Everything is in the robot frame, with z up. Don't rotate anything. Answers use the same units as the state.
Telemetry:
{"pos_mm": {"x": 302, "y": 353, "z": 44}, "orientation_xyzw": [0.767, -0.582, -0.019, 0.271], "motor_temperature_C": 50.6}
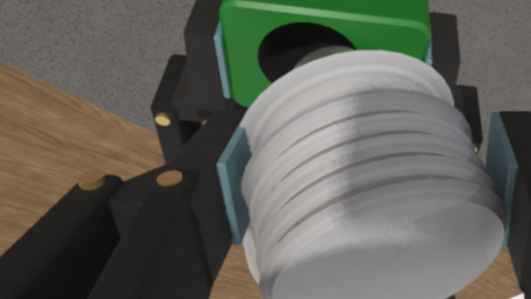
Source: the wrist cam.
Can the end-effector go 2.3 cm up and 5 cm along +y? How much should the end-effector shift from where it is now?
{"x": 0, "y": 50, "z": 23}
